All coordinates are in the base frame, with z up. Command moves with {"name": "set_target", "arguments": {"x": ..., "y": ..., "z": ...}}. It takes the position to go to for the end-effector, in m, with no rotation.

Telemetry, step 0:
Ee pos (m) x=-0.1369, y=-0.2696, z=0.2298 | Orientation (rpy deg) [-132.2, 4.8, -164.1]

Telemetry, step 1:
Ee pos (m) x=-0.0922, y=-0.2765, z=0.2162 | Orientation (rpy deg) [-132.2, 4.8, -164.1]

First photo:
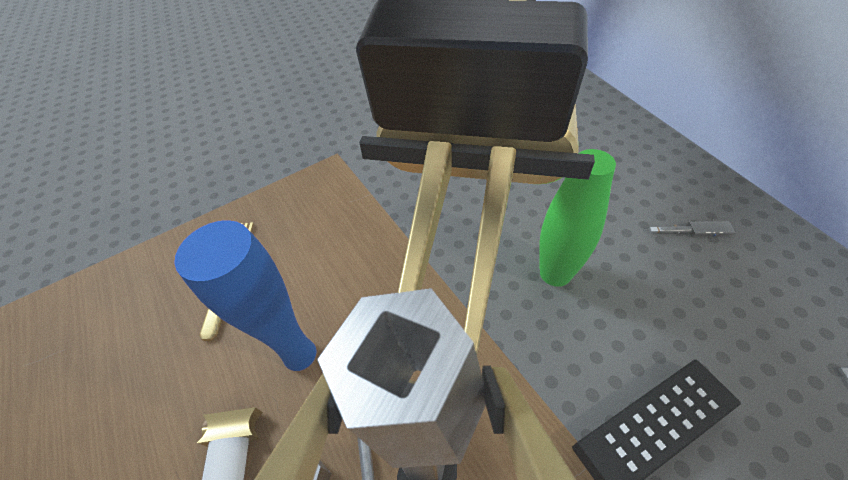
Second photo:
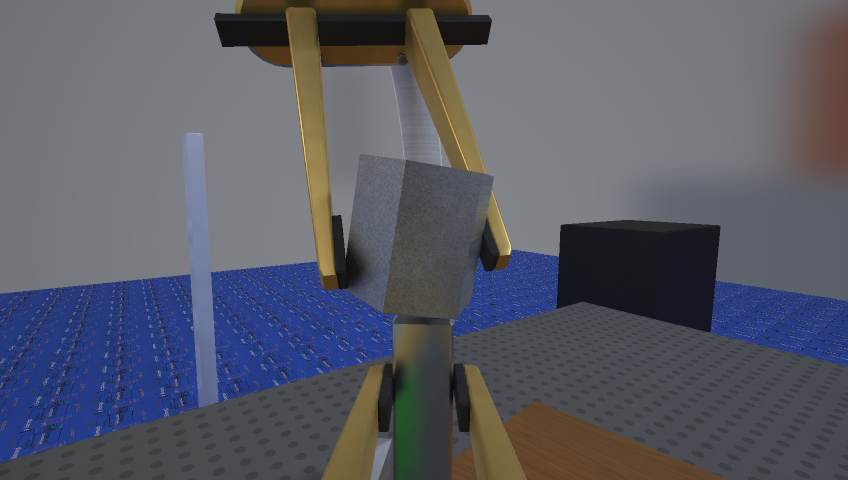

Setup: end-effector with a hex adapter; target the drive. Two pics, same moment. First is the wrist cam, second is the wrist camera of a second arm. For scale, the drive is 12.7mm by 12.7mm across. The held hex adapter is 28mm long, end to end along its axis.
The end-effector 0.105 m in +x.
{"name": "set_target", "arguments": {"x": 0.0128, "y": -0.2765, "z": 0.2162}}
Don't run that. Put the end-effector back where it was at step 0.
{"name": "set_target", "arguments": {"x": -0.1369, "y": -0.2696, "z": 0.2298}}
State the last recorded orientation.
[-132.2, 4.8, -164.1]
